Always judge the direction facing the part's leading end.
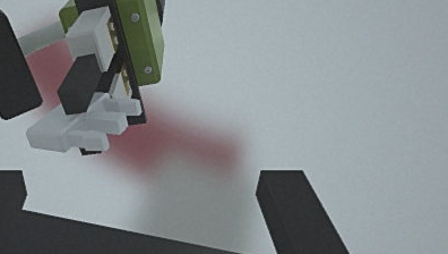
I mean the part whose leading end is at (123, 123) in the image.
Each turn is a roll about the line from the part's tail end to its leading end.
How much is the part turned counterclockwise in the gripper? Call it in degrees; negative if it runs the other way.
-4
